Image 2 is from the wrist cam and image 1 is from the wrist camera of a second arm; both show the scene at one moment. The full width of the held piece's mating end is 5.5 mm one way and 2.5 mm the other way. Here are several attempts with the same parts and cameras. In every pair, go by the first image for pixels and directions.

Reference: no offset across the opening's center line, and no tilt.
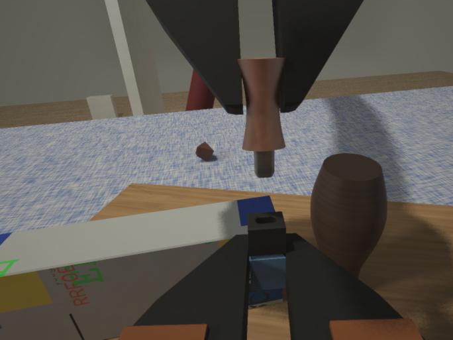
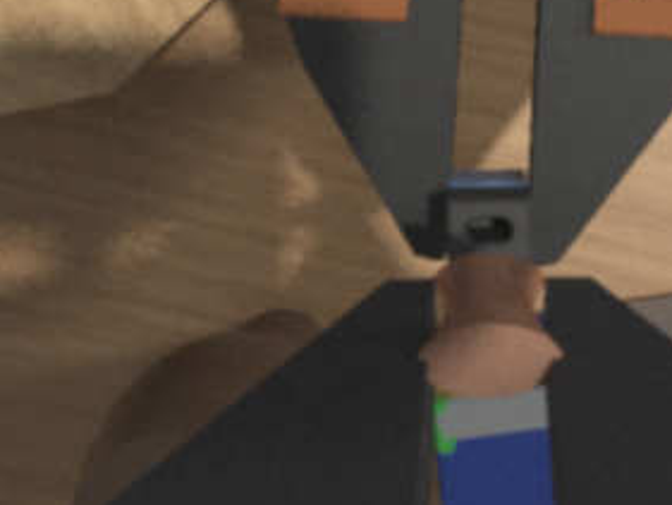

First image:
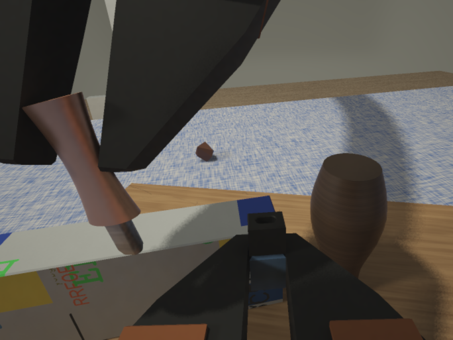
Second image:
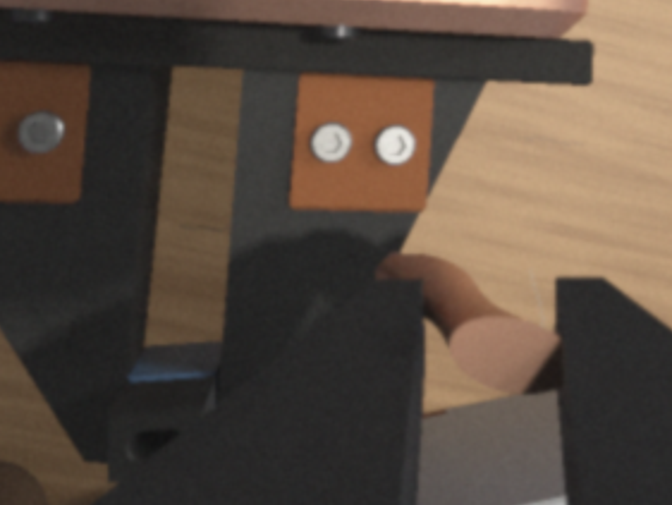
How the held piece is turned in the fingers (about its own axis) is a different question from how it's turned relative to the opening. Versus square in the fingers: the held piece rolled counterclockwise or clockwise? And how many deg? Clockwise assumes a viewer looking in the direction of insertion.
clockwise, 20°
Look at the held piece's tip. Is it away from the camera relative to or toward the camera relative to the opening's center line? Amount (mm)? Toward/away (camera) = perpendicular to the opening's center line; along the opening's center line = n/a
toward, 16 mm
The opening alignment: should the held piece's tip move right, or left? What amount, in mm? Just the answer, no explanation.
right, 31 mm
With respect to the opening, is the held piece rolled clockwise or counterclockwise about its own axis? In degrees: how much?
clockwise, 20°
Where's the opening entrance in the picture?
(265, 219)
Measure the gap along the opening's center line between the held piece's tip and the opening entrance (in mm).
10 mm

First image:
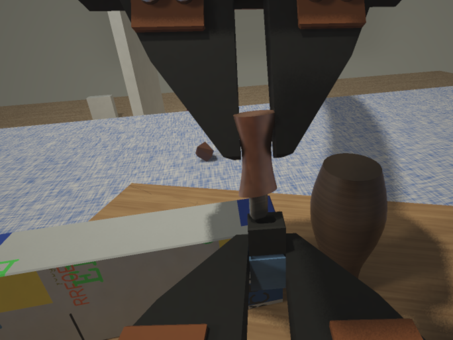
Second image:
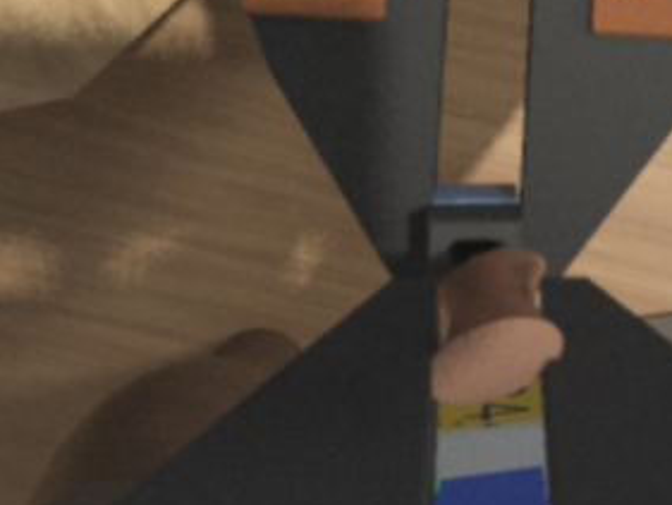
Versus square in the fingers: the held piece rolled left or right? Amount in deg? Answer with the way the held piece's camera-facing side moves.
right, 19°
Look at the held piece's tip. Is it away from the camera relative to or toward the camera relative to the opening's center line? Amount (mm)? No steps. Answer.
0 mm
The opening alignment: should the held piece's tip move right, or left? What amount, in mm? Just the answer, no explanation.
right, 2 mm
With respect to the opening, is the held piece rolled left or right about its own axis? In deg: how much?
right, 19°
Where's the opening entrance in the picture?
(265, 219)
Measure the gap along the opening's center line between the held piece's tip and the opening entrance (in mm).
1 mm

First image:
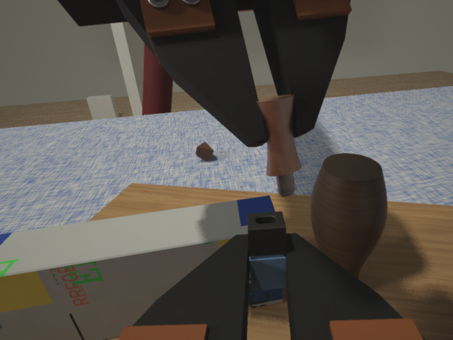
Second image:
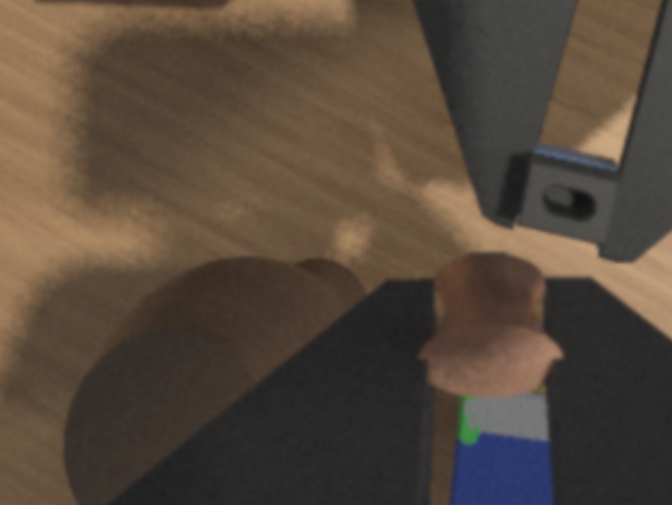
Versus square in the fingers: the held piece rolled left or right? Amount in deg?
0°
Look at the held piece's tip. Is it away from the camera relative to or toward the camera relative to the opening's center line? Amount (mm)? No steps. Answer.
away, 8 mm
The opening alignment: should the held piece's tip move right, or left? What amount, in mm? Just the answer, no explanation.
left, 6 mm
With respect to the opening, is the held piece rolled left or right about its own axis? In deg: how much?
right, 13°
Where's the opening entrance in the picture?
(265, 219)
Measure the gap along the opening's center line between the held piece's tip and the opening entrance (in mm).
3 mm

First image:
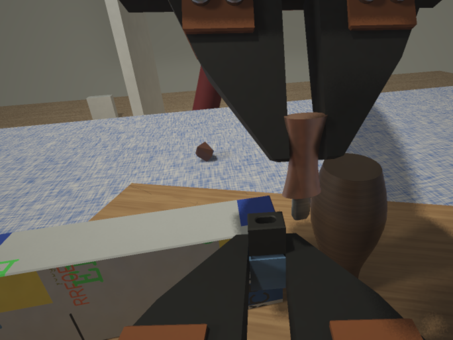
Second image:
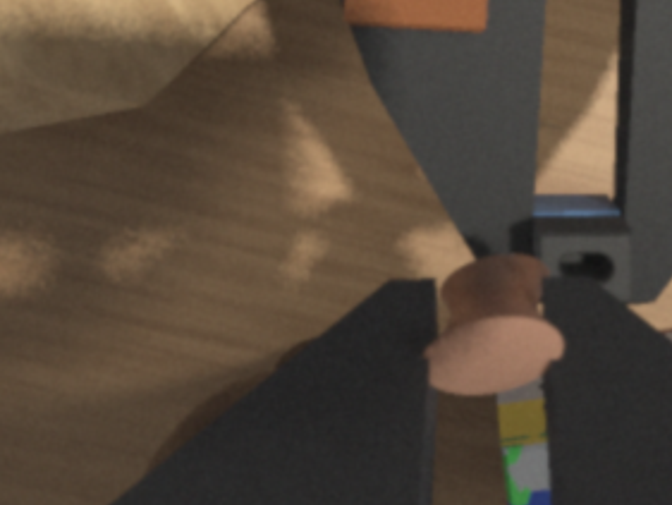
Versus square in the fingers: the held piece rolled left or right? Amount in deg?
right, 10°
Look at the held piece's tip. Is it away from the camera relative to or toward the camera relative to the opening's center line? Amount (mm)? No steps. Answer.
away, 1 mm
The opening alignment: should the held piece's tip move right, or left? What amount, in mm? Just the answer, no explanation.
left, 10 mm
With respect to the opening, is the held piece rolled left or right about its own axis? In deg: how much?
right, 10°
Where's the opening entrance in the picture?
(265, 219)
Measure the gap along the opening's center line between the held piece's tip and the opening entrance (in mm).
0 mm

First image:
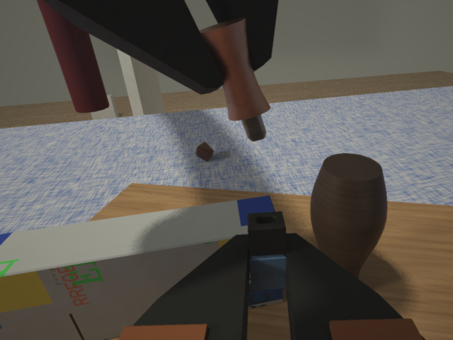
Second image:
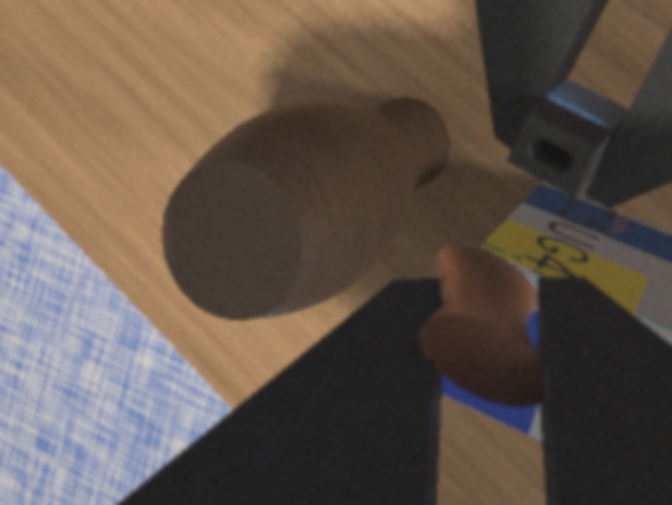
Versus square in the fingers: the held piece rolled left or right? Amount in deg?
left, 27°
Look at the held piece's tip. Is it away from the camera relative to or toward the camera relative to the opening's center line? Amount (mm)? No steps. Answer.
away, 5 mm
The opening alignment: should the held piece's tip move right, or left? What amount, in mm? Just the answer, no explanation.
right, 1 mm
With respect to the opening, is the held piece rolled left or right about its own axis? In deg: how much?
left, 2°
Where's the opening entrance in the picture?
(265, 219)
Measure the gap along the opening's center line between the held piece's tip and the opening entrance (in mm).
23 mm
